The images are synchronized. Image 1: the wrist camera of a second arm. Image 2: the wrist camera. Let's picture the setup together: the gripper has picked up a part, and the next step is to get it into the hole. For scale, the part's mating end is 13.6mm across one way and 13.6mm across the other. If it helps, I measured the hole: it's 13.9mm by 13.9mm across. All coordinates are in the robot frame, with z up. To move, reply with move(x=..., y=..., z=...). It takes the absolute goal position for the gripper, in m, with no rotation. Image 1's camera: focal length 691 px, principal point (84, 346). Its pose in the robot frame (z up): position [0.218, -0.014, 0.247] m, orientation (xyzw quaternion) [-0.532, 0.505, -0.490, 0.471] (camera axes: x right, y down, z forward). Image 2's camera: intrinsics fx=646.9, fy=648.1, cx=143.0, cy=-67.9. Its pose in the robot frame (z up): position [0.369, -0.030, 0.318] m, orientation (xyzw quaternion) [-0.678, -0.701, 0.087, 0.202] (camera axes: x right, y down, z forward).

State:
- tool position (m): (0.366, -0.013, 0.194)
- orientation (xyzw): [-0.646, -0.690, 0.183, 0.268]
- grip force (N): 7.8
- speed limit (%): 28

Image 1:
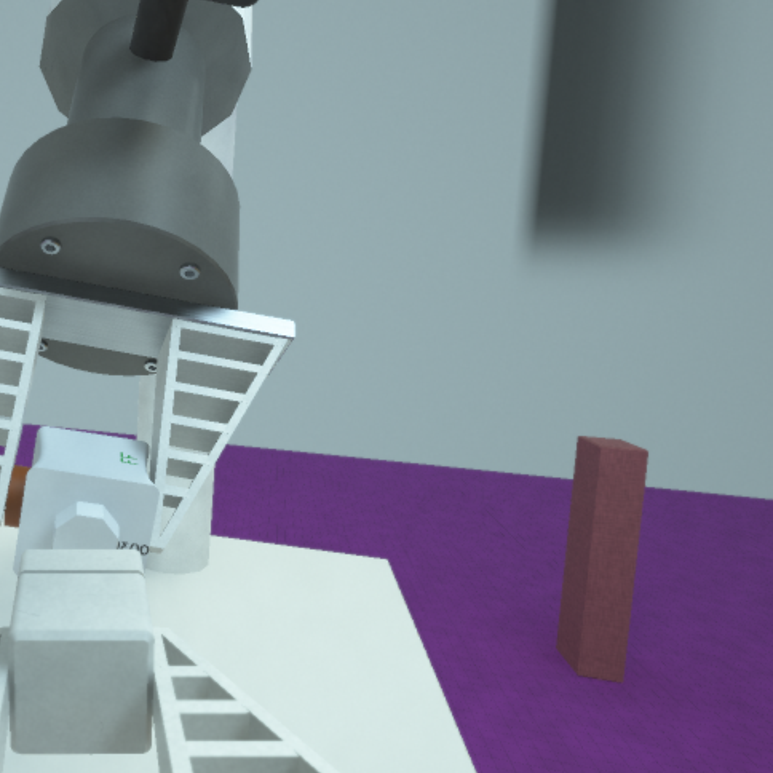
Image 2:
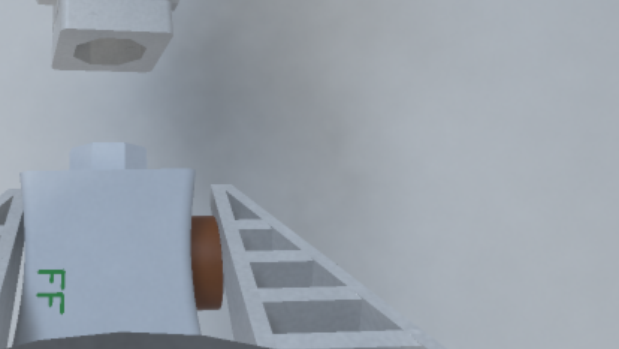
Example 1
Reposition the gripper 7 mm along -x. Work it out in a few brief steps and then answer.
Now at (0.366, -0.013, 0.194)
Move by (-0.007, 0.000, 0.000)
x: 0.366 - 0.007 = 0.359
y: -0.013 + 0.000 = -0.013
z: 0.194 + 0.000 = 0.194
Answer: move(x=0.359, y=-0.013, z=0.194)
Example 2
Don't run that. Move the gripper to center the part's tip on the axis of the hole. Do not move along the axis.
move(x=0.366, y=-0.012, z=0.193)
